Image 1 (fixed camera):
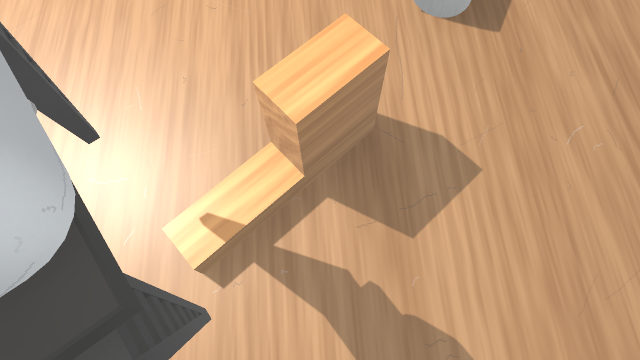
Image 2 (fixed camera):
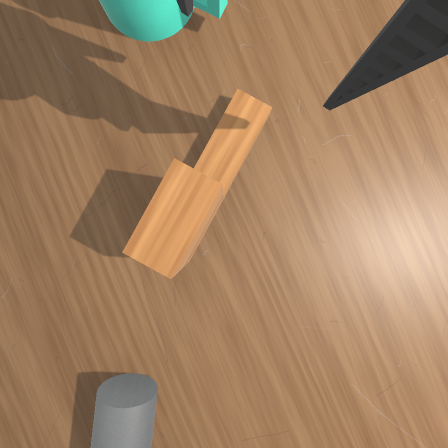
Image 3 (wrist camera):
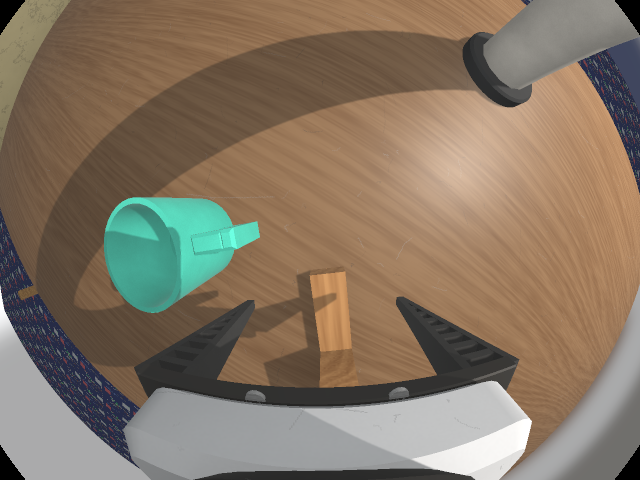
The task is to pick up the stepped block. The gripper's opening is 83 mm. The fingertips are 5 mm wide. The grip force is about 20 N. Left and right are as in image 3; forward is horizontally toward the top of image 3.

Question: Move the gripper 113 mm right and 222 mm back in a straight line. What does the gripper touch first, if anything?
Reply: The stepped block
